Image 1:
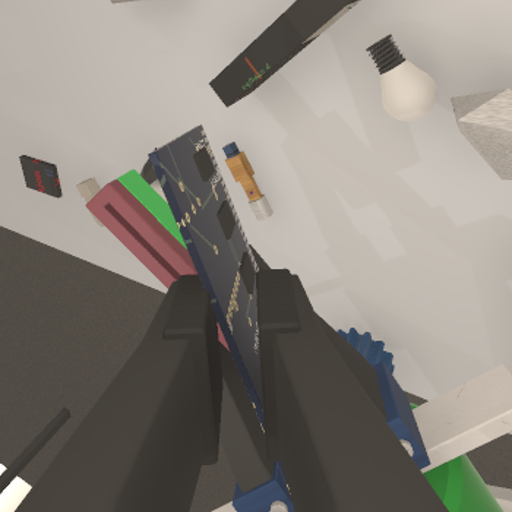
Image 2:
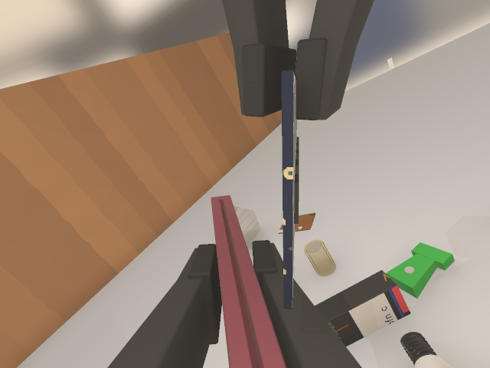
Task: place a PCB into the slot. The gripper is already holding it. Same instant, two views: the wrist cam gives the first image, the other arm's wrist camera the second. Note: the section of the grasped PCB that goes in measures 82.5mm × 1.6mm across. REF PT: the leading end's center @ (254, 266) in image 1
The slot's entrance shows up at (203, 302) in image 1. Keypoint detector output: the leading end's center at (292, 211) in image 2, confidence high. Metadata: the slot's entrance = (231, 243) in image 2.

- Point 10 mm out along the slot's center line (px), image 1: (196, 320)
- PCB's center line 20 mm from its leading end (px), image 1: (248, 303)
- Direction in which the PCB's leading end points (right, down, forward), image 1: [0.08, -0.19, 0.98]
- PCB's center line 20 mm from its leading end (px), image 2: (293, 156)
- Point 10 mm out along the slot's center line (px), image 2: (228, 218)
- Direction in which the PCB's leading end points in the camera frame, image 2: [0.07, 0.94, 0.34]
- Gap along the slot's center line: 9 mm
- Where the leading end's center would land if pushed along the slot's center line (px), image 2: (292, 234)
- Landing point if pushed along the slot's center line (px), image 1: (256, 253)
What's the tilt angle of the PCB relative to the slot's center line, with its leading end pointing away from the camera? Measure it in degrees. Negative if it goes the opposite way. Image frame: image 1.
-1
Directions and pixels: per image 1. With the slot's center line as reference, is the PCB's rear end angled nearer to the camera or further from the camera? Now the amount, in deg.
1° further
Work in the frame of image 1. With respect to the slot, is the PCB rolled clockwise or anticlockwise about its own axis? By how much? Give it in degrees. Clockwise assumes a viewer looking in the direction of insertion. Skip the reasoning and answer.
23° clockwise
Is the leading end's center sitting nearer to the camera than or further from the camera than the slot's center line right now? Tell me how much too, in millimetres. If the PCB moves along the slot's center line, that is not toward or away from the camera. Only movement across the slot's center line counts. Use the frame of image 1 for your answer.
20 mm nearer
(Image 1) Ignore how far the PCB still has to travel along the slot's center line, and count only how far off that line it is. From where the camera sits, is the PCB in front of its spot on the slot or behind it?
in front
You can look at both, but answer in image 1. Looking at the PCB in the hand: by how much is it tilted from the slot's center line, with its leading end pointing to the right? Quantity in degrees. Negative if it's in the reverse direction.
0
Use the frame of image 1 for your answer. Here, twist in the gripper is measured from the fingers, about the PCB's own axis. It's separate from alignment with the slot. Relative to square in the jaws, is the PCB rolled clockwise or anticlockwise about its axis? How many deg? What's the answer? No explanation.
17° anticlockwise
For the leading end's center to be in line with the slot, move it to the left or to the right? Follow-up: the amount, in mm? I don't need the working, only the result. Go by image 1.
12 mm left
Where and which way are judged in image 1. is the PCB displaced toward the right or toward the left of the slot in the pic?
toward the right
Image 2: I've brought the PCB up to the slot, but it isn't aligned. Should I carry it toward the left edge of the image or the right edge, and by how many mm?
The left edge, 22 mm
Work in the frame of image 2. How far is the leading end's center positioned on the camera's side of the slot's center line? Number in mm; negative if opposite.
-6
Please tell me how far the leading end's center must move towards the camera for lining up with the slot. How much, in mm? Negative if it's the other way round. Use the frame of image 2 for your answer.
6
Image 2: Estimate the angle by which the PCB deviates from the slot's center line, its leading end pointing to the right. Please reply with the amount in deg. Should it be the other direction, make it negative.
1
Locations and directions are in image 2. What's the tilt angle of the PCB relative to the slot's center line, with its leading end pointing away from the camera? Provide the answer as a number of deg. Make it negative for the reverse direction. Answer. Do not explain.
1
